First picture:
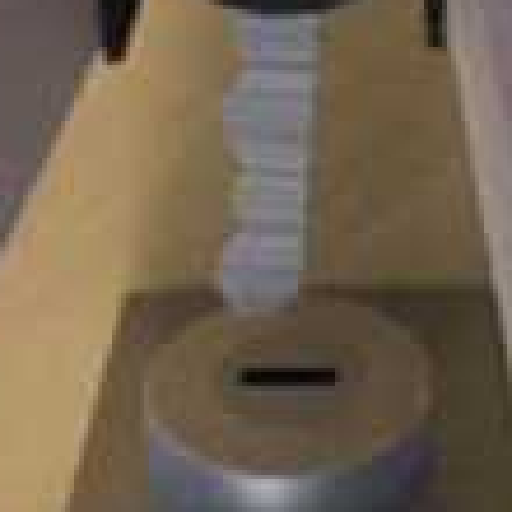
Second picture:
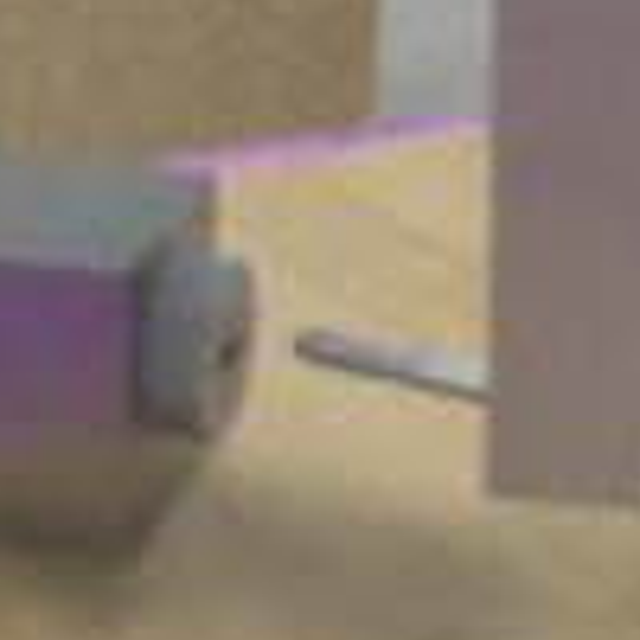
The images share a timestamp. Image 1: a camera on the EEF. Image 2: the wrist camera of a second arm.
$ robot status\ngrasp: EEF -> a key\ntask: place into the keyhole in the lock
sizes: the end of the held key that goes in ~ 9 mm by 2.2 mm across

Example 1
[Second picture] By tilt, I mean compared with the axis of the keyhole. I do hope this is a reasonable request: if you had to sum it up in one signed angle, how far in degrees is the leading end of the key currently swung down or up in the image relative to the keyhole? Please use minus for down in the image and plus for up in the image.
+6°

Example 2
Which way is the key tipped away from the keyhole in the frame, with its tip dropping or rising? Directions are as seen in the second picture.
rising

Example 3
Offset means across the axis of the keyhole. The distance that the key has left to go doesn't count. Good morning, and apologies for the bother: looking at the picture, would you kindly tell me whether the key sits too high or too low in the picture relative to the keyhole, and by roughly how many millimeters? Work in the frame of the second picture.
Too high, by 2.9 mm

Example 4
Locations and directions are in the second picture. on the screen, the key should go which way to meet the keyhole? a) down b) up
a

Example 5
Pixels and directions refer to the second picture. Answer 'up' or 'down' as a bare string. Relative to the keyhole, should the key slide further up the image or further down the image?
down

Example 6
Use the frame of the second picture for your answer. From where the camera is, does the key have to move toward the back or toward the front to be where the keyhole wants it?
front

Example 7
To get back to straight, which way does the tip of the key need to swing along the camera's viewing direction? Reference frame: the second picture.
Toward the camera

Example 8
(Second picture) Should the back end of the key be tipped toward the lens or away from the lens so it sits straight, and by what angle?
Away from the lens, 3°

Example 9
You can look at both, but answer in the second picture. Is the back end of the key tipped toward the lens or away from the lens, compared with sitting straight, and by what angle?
Toward the lens, 3°
